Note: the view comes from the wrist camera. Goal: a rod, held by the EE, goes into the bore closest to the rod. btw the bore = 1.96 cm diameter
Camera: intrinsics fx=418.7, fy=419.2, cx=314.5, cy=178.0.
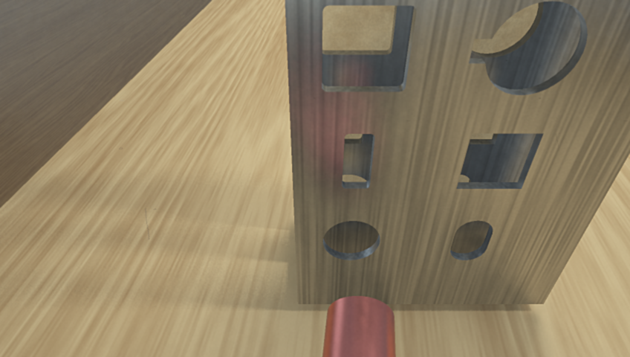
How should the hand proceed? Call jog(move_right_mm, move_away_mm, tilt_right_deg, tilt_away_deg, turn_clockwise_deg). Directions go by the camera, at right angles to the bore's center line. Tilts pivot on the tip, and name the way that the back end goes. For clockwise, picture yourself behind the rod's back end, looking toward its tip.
jog(-0.6, 3.5, 7, 1, 0)
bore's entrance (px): (351, 241)
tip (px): (360, 316)
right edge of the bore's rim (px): (380, 239)
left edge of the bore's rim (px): (323, 243)
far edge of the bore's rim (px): (353, 260)
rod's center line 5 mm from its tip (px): (359, 332)
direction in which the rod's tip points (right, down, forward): [0.12, -0.62, 0.77]
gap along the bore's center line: 31 mm
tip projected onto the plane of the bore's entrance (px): (352, 234)
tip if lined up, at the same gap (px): (359, 323)
